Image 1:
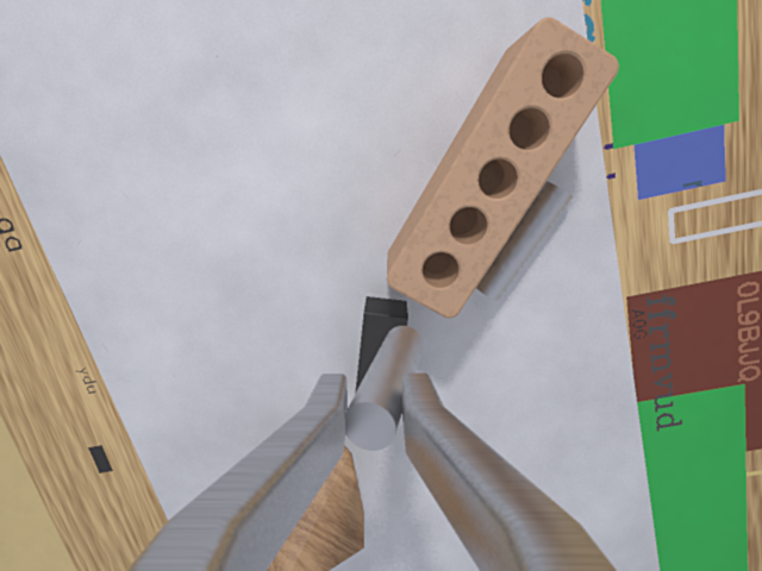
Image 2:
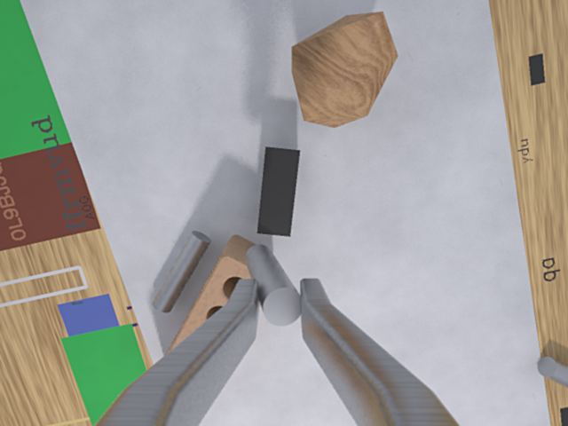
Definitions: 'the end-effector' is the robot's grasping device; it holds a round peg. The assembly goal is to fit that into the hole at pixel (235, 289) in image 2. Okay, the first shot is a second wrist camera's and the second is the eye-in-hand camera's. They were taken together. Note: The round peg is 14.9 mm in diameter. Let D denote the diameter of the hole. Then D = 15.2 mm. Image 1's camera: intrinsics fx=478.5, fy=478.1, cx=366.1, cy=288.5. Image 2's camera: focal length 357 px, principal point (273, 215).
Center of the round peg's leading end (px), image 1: (404, 343)
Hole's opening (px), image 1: (440, 270)
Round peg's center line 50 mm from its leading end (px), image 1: (376, 408)
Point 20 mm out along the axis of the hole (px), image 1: (446, 283)
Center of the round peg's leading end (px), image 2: (259, 258)
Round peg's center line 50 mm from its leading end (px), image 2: (277, 296)
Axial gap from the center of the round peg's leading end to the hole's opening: 18.6 mm
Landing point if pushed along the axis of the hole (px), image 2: (260, 248)
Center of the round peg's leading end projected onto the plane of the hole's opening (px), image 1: (403, 326)
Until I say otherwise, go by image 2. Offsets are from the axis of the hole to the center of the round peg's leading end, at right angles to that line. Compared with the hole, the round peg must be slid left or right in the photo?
Left
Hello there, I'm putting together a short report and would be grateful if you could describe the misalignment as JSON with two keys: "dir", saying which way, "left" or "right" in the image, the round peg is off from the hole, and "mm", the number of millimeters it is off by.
{"dir": "right", "mm": 9.1}
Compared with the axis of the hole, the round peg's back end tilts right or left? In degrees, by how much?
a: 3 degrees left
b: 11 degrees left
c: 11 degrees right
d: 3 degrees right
c
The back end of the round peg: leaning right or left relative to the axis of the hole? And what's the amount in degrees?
Right, 11 degrees
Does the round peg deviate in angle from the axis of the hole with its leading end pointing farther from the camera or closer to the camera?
Farther
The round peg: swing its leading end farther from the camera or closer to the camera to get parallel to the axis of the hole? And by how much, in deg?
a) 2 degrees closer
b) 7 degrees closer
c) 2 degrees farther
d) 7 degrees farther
a
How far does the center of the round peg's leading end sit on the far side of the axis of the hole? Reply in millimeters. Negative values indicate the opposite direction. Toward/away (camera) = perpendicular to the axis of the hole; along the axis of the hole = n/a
-27.5
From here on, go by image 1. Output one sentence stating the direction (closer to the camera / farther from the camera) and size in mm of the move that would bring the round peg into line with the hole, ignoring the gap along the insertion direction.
Move it 20.9 mm closer to the camera.
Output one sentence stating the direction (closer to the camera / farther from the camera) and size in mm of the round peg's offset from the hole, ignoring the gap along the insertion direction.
The round peg is 20.9 mm farther from the camera.
